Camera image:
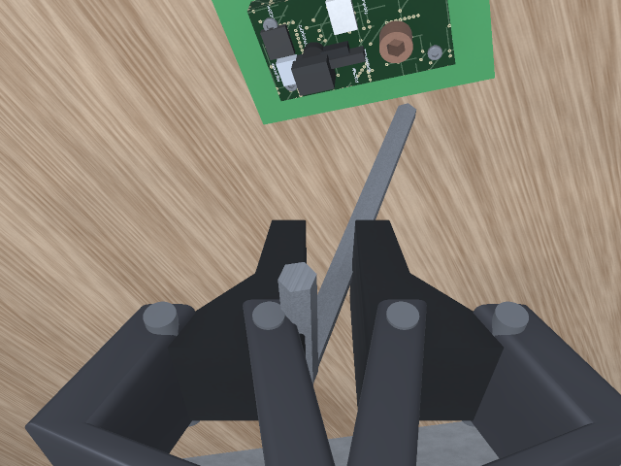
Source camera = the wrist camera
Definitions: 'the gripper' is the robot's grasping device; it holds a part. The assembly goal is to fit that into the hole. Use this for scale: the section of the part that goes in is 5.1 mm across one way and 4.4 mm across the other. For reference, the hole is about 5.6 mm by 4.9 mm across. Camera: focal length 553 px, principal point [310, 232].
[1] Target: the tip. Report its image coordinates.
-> [407, 111]

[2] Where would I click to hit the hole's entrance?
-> [396, 47]

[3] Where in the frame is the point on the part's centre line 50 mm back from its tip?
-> [343, 266]

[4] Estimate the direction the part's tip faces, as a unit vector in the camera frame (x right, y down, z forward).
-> [0.34, -0.72, 0.60]

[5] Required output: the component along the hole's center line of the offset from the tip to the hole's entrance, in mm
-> 33.5 mm

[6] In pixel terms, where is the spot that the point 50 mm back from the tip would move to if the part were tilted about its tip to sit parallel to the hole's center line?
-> [414, 265]

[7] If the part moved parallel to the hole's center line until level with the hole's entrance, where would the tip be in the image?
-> [404, 45]

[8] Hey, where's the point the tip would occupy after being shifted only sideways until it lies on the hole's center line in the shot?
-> [397, 113]

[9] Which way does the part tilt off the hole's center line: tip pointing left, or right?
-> Right

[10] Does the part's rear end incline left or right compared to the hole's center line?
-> Left

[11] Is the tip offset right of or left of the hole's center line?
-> Right

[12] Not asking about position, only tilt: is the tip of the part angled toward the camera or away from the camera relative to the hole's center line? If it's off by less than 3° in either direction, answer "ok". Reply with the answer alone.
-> ok

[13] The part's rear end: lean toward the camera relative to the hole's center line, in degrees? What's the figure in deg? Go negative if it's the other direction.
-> -2

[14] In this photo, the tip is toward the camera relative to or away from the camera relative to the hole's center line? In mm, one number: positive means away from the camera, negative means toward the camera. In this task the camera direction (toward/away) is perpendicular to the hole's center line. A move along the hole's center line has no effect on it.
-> -0.5

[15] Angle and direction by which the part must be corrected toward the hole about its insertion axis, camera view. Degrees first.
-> 17° counterclockwise
